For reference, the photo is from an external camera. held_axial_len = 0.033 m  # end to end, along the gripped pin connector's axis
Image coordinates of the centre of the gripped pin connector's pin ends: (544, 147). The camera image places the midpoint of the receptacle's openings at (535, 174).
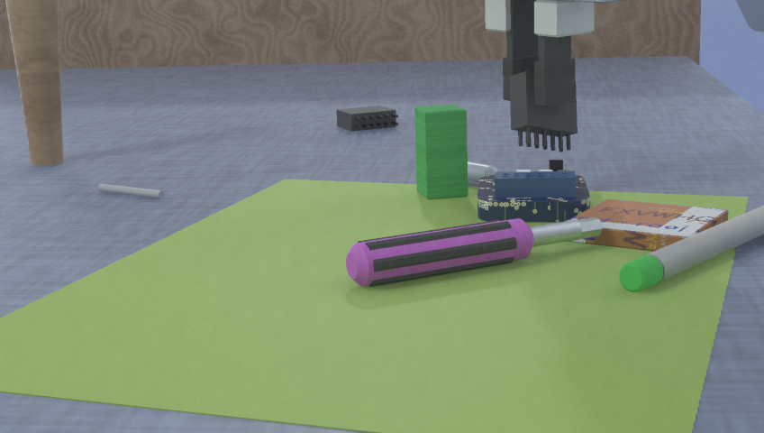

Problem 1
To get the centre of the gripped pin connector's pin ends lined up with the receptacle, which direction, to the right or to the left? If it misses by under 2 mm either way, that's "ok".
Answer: left
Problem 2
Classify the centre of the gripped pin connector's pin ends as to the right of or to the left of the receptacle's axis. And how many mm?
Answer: right, 4 mm
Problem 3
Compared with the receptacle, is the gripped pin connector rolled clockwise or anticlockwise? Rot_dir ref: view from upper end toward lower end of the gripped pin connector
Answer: anticlockwise
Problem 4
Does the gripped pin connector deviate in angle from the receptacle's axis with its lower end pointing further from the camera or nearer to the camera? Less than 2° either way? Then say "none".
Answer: nearer
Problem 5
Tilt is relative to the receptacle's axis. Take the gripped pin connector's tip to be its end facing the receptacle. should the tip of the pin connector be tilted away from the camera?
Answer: yes
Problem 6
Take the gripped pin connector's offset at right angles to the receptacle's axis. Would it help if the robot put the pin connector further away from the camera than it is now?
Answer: No
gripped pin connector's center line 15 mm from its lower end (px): (544, 116)
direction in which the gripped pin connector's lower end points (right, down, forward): [0.01, 0.99, -0.14]
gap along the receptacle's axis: 5 mm
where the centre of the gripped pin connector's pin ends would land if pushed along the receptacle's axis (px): (544, 159)
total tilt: 21°
